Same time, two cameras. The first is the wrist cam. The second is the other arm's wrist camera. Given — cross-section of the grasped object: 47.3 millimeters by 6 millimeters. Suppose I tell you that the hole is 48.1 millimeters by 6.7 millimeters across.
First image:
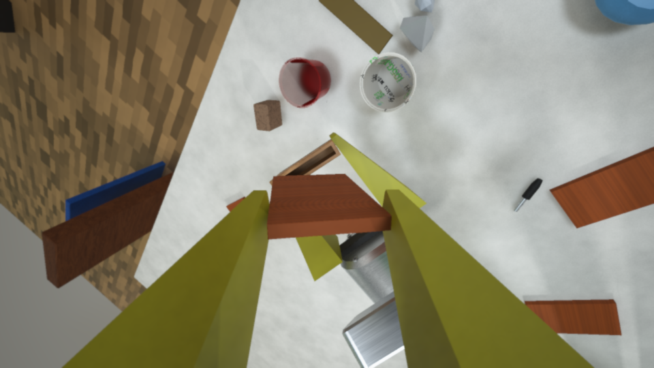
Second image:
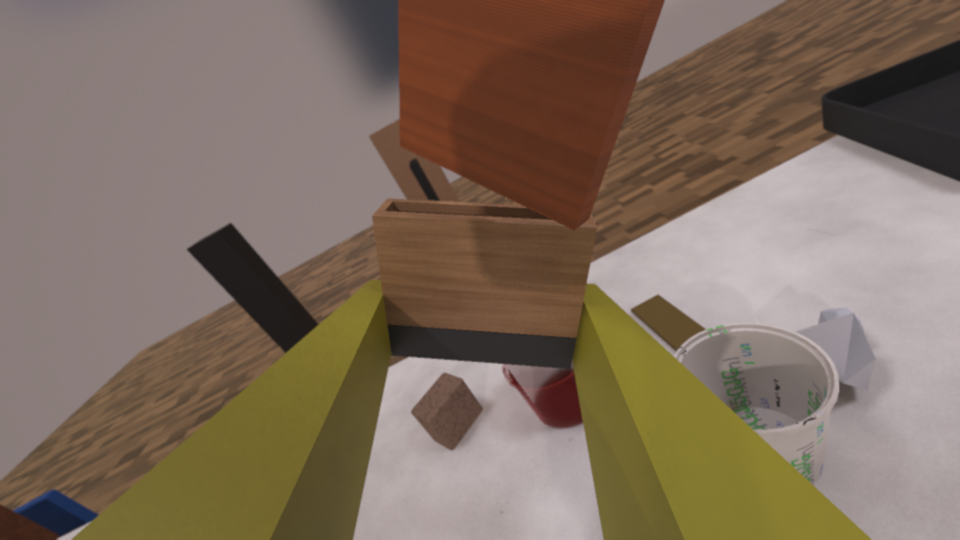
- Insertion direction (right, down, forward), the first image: [0.00, -0.21, 0.98]
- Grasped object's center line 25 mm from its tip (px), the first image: (314, 189)
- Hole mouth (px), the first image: (304, 168)
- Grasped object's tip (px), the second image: (485, 180)
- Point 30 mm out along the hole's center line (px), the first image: (300, 175)
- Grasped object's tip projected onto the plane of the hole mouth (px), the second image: (484, 222)
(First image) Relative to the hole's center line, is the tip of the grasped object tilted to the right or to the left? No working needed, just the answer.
Left
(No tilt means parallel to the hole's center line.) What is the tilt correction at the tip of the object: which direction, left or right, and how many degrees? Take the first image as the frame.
Right, 10°
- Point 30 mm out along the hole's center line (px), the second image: (488, 73)
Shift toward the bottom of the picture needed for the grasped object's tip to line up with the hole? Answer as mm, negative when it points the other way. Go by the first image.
-6
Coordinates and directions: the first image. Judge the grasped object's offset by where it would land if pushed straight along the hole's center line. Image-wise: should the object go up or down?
Up
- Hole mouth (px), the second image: (484, 211)
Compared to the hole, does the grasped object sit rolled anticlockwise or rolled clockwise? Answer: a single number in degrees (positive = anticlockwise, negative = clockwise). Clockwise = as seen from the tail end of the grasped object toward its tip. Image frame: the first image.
-33
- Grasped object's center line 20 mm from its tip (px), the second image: (499, 80)
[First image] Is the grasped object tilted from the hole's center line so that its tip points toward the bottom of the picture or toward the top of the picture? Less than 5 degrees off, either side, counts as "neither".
neither
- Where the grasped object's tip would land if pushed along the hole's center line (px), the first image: (310, 176)
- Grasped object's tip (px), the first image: (309, 179)
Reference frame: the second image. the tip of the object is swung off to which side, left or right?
left
